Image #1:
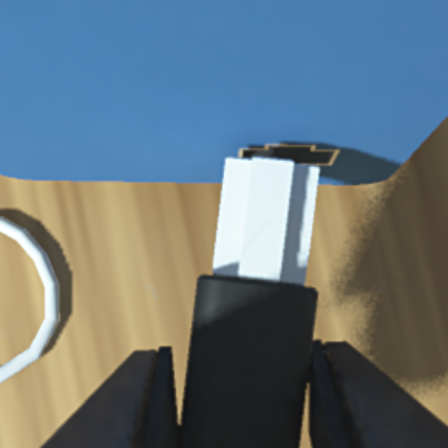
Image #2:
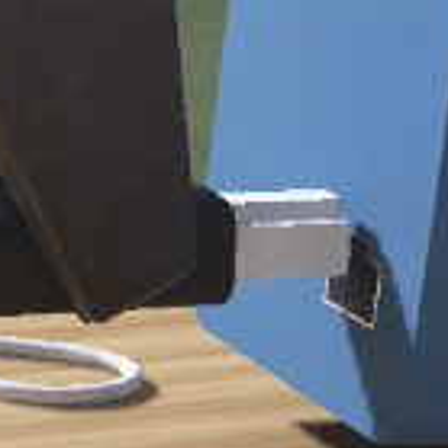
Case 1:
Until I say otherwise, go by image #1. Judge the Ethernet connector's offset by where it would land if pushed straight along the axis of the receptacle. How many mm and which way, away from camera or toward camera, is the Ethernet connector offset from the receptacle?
5.3 mm toward the camera.
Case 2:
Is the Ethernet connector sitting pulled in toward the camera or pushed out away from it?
Pulled in toward the camera, 5.3 mm.
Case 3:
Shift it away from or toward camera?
Away
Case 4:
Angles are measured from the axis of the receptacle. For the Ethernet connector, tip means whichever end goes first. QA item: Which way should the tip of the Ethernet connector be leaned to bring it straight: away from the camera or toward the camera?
The tip should be leaned 4.8° away from the camera.
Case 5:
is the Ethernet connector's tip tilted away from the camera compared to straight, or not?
no
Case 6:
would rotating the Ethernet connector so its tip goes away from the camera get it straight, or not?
yes
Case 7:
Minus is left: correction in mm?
2.0 mm
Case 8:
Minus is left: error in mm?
-2.0 mm
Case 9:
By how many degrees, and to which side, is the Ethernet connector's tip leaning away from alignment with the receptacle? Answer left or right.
5.8 degrees, right
